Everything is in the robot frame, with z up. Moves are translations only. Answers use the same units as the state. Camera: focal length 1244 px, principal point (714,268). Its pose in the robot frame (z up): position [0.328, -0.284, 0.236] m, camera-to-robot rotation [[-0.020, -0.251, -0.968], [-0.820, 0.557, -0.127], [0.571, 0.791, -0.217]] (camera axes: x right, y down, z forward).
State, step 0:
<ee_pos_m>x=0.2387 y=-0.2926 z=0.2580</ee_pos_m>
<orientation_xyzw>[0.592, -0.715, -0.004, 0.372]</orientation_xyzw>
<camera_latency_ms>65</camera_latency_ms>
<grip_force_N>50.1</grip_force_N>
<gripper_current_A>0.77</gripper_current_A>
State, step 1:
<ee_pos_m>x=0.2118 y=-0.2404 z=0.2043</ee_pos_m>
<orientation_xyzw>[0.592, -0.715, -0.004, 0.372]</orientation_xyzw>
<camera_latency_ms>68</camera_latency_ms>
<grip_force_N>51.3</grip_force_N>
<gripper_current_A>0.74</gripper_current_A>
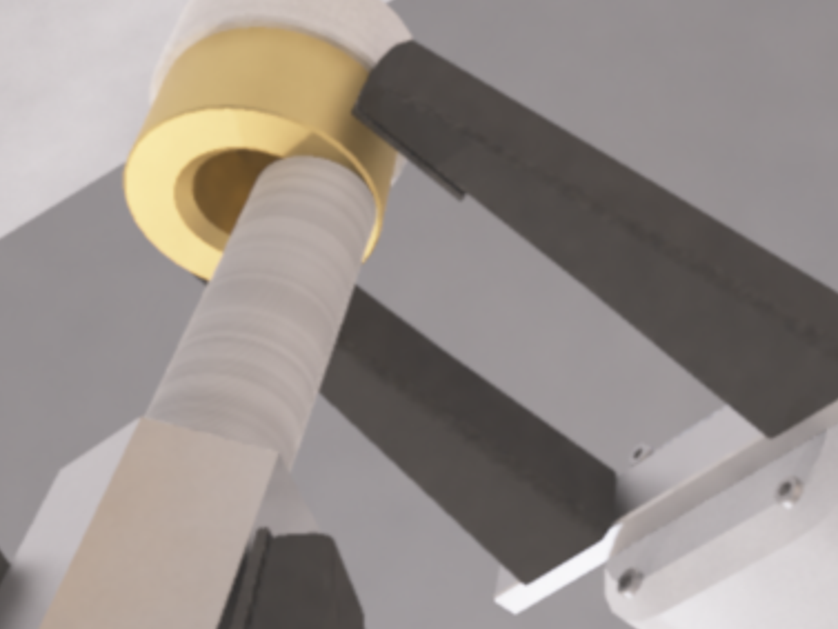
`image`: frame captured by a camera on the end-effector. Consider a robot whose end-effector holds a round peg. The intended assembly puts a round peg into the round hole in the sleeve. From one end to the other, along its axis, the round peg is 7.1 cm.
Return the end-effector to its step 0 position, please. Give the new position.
x=0.2387 y=-0.2926 z=0.2580
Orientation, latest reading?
[0.592, -0.715, -0.004, 0.372]
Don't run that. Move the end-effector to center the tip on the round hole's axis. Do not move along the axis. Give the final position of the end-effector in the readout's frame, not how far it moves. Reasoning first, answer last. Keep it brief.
Now at x=0.2118 y=-0.2404 z=0.2043
Move by x=-0.0002 y=0.0070 z=-0.0040
x: 0.2118 - 0.0002 = 0.2116
y: -0.2404 + 0.0070 = -0.2334
z: 0.2043 - 0.0040 = 0.2003
Answer: x=0.2116 y=-0.2334 z=0.2003
